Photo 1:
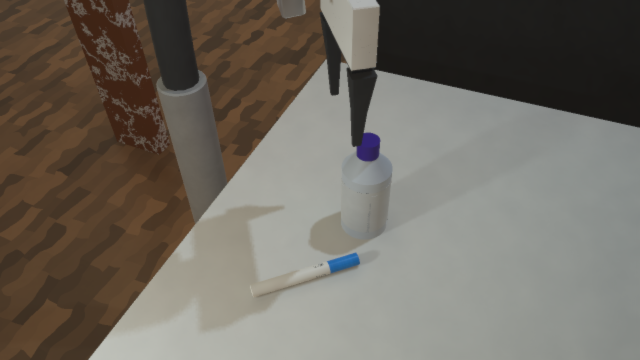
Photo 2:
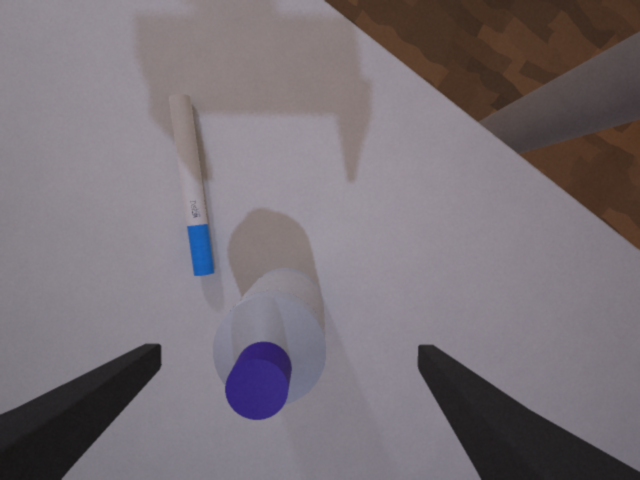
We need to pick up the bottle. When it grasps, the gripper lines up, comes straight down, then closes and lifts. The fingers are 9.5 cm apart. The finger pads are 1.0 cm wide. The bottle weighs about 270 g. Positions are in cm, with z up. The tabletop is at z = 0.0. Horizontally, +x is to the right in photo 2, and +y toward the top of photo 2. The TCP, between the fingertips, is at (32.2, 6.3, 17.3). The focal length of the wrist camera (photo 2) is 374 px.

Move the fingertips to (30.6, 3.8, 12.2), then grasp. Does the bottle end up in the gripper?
Yes
